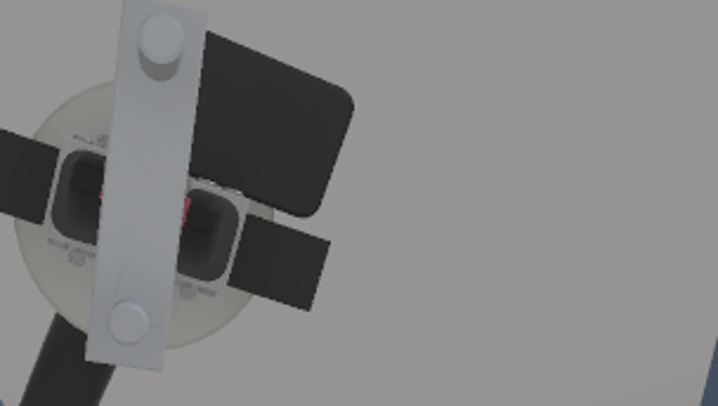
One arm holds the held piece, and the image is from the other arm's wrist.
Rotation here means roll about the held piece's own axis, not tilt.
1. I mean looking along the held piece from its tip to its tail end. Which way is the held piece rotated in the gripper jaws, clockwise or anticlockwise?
Anticlockwise
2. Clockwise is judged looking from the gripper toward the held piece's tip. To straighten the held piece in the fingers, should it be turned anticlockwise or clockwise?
Anticlockwise
